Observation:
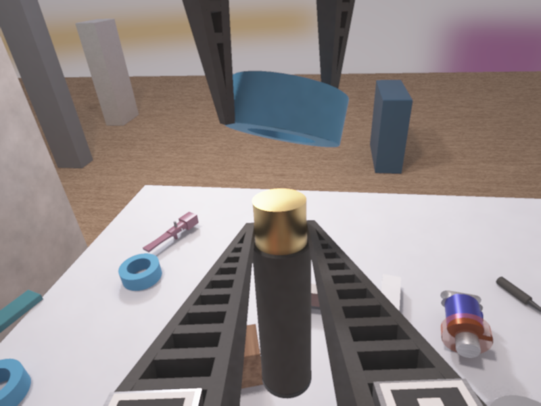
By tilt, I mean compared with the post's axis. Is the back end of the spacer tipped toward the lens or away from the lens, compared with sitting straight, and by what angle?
Away from the lens, 20°

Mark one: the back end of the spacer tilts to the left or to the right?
right

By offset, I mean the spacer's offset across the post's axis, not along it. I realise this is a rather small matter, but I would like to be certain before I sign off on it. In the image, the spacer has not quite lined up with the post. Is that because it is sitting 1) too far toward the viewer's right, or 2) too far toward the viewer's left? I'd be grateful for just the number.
1

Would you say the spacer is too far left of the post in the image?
No

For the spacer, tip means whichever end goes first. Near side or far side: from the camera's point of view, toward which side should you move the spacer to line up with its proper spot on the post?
Near side

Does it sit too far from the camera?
Yes.

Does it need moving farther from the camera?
No.
